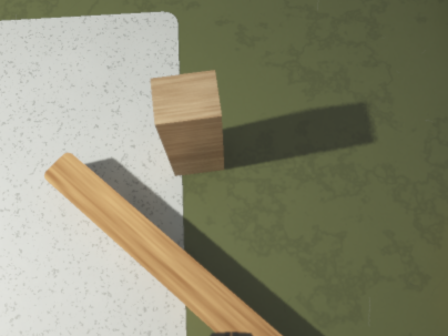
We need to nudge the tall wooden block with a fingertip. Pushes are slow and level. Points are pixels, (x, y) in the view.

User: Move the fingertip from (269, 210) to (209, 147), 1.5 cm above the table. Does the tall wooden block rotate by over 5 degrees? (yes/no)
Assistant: yes
